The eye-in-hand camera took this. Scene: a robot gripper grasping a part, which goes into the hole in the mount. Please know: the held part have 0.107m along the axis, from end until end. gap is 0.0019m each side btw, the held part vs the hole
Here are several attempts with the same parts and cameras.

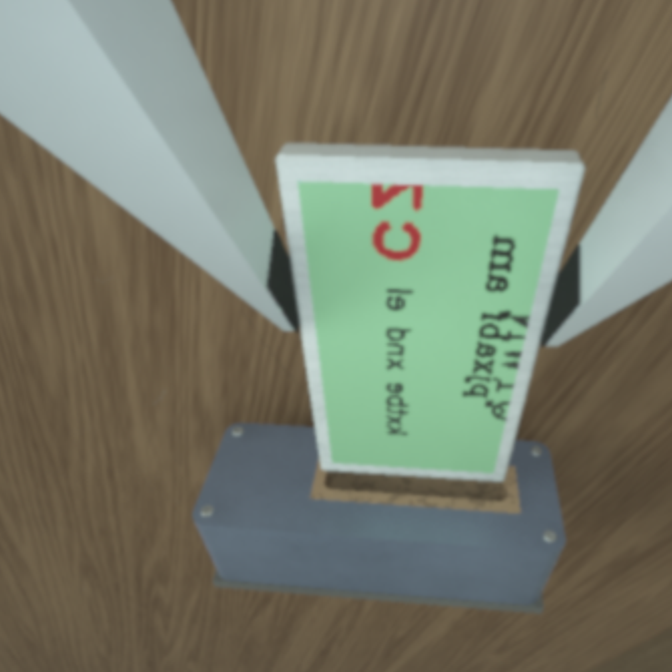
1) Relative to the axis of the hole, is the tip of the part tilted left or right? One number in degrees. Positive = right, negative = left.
0
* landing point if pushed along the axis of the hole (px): [411, 487]

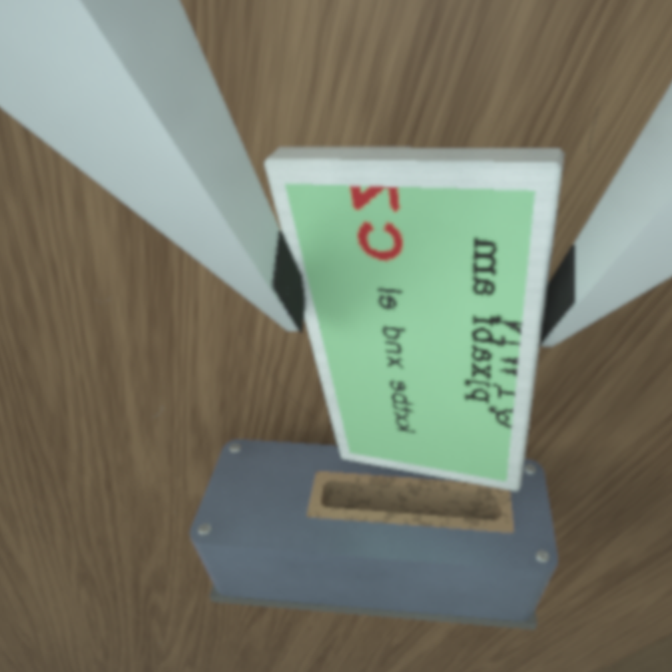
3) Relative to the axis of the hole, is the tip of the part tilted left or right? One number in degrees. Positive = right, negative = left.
6
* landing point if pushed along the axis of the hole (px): [425, 497]

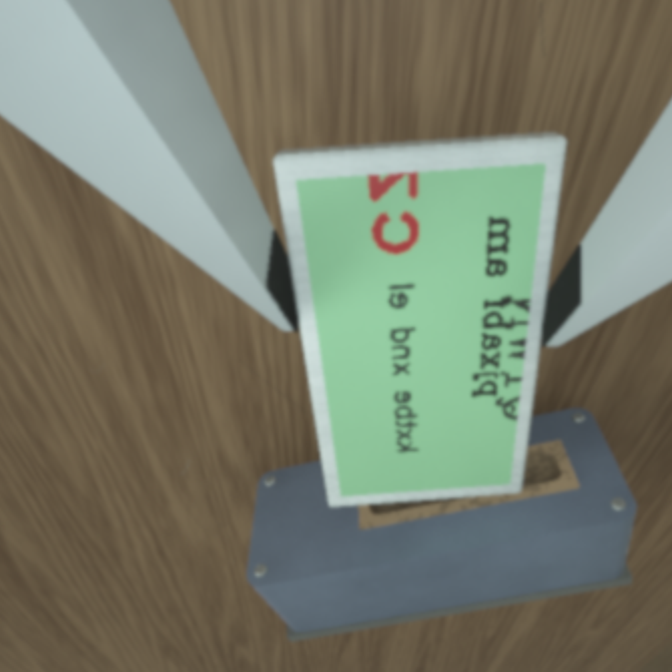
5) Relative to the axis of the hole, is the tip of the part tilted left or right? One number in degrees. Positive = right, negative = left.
-11
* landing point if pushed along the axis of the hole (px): [428, 505]

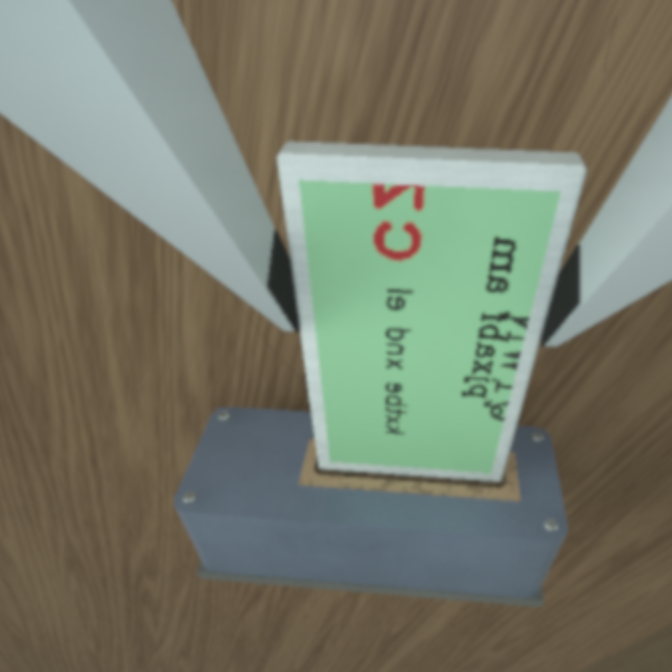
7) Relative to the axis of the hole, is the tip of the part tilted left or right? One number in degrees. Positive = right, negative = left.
0
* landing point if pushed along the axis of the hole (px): [409, 467]

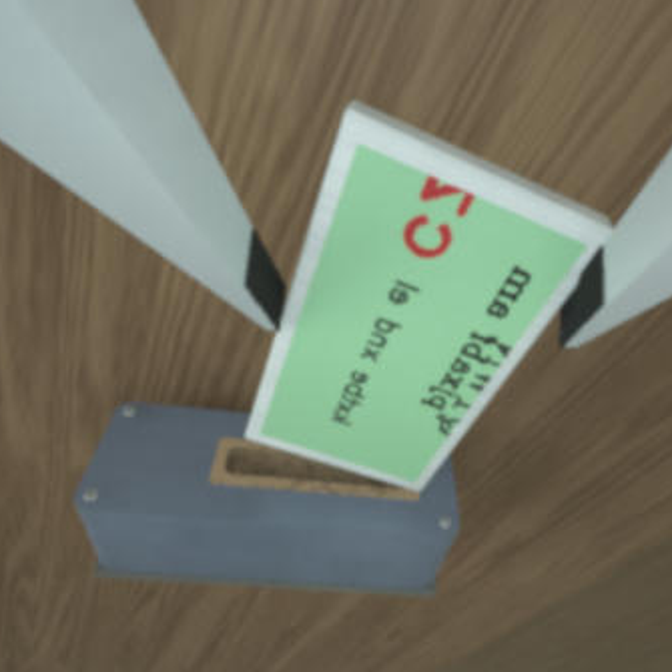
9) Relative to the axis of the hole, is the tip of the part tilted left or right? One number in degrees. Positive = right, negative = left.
-12
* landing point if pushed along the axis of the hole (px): [333, 481]
